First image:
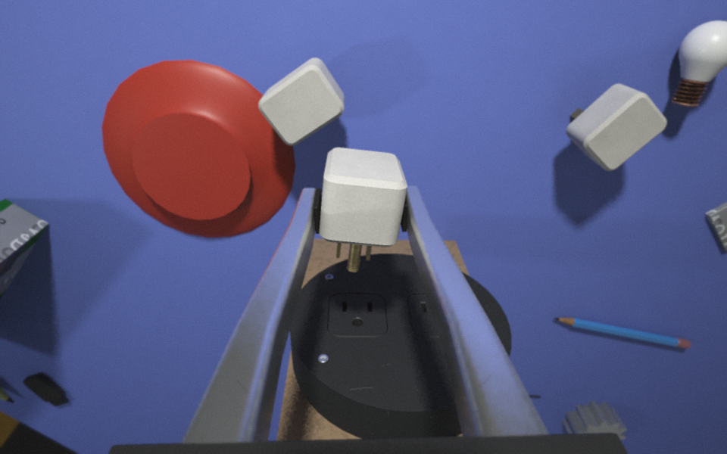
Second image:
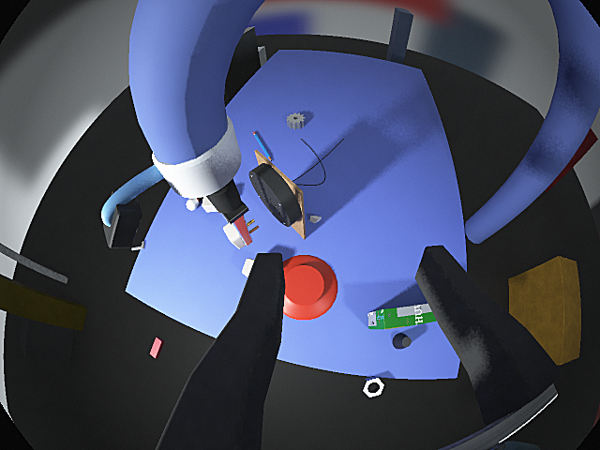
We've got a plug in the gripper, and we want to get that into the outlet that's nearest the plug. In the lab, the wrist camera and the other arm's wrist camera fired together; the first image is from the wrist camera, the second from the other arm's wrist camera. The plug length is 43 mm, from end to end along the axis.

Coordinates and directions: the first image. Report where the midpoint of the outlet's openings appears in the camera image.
(357, 313)
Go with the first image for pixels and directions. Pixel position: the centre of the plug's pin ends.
(352, 262)
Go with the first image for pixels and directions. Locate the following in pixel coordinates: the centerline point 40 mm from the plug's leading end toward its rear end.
(364, 171)
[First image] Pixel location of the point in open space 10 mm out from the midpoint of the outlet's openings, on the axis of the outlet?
(357, 297)
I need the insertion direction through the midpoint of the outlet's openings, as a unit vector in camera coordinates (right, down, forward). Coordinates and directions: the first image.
[-0.03, 0.86, 0.51]
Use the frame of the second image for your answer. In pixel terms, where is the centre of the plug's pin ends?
(255, 221)
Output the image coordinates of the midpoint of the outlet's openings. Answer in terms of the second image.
(276, 208)
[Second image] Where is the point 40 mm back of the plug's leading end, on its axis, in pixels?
(232, 237)
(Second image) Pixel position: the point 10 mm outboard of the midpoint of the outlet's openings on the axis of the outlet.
(271, 212)
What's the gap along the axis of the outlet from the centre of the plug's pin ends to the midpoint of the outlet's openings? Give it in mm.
39.3 mm
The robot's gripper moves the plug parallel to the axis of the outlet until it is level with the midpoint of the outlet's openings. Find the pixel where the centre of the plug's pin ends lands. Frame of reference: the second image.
(276, 205)
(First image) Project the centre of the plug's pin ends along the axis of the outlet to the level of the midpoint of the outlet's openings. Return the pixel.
(351, 330)
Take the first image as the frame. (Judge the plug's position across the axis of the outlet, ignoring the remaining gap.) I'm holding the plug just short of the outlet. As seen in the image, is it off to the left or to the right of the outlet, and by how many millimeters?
To the left, 2.7 mm
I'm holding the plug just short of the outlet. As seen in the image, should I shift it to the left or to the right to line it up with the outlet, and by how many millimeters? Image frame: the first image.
To the right, 2.7 mm
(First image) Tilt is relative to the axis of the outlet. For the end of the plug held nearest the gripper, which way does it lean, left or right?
right
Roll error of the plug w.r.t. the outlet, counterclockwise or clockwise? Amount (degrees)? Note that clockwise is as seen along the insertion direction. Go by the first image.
Clockwise, 1°
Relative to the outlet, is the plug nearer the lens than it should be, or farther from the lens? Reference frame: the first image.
Nearer
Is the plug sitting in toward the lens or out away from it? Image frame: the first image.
in
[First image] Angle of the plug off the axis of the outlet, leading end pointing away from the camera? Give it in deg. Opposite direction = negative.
-4
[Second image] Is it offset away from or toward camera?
Toward
